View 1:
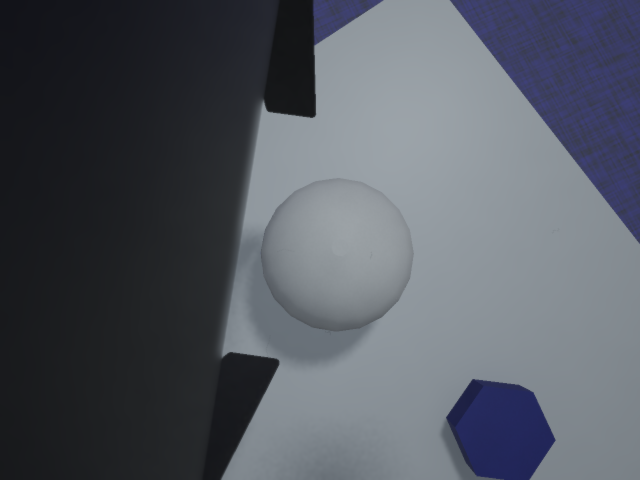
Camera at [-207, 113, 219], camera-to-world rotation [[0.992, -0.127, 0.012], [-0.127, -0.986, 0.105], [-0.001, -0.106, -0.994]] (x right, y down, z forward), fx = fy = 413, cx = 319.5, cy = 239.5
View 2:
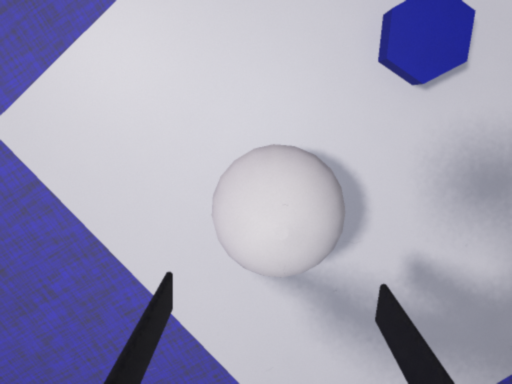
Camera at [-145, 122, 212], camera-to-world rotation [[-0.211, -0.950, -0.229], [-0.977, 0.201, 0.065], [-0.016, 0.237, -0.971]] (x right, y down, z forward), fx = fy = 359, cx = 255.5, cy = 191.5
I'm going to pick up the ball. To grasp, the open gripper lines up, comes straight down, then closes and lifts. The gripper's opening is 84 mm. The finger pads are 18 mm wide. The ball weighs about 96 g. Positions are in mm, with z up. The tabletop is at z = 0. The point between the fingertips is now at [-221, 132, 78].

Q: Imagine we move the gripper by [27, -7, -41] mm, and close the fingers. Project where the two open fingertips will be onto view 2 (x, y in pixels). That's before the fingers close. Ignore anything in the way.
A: [191, 200] and [357, 210]

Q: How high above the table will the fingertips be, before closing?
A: 37 mm

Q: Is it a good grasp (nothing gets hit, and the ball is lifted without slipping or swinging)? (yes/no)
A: yes

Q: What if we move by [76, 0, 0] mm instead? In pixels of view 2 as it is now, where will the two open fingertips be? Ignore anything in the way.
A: [118, 107] and [349, 120]

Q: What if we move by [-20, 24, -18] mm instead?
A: [144, 319] and [320, 329]
